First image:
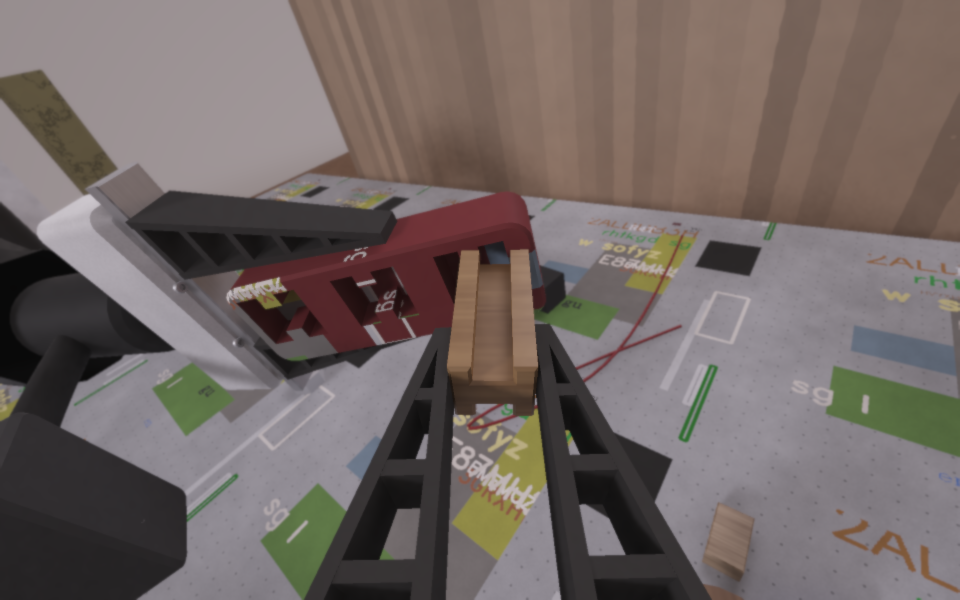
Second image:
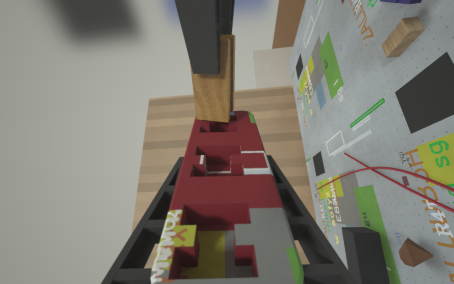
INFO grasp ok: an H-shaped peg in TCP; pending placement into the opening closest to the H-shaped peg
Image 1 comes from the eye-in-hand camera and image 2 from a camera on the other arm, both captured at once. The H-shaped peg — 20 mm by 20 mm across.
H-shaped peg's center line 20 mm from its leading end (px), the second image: [215, 83]
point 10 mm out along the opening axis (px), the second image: [218, 108]
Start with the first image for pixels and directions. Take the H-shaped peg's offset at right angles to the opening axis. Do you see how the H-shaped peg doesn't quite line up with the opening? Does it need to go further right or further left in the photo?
It needs to go further left.
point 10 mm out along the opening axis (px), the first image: [477, 296]
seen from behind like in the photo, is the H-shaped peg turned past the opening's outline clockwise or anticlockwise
clockwise
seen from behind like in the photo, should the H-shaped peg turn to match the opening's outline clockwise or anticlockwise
anticlockwise
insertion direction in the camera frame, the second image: [0.01, 0.84, 0.55]
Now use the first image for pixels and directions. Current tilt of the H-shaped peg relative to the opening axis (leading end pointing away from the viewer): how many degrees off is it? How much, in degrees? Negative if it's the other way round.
-1
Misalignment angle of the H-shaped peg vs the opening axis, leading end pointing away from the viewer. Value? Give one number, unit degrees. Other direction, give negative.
-1
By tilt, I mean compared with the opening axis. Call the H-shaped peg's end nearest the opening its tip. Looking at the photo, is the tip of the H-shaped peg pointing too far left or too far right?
It's pointing too far right.
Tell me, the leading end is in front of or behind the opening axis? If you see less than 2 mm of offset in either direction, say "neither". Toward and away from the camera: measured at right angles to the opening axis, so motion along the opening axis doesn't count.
in front
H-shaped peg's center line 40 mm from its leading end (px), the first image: [493, 379]
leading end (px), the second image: [216, 114]
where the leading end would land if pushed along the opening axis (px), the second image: [216, 118]
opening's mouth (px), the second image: [219, 123]
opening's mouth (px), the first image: [477, 276]
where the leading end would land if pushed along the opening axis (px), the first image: [495, 268]
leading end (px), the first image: [495, 274]
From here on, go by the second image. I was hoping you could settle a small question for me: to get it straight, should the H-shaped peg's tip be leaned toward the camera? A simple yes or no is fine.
Yes
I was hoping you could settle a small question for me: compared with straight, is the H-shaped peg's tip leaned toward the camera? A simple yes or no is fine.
No
